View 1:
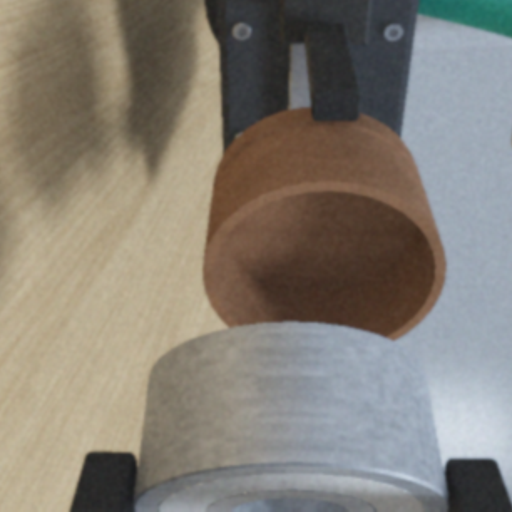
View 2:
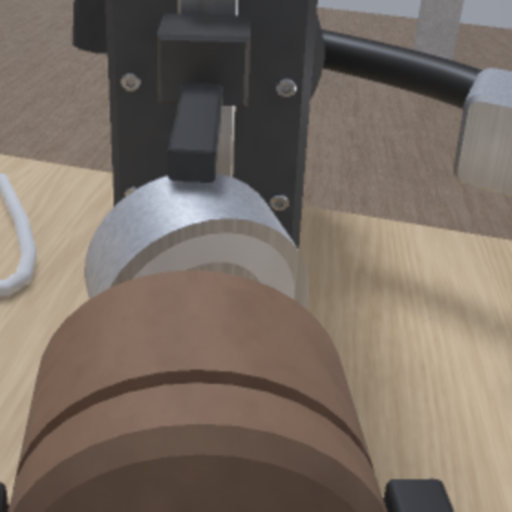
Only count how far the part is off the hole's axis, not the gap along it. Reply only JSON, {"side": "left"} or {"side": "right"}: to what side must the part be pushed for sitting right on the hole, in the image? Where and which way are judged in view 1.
{"side": "right"}
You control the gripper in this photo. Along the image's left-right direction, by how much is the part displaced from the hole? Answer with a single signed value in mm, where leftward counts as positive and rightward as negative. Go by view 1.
+7.0 mm
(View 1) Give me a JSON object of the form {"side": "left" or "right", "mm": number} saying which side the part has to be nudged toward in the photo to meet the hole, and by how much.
{"side": "right", "mm": 7.0}
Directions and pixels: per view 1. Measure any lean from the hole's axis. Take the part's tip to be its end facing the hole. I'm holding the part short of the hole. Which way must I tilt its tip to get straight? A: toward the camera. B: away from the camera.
B
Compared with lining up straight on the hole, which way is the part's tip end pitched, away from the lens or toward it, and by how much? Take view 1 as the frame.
Toward the lens, 14°
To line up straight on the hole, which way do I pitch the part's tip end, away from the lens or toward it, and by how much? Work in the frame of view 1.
Away from the lens, 14°
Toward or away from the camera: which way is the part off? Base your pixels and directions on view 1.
Toward the camera
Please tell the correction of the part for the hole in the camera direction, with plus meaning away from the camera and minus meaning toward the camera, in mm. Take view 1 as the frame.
+4.7 mm
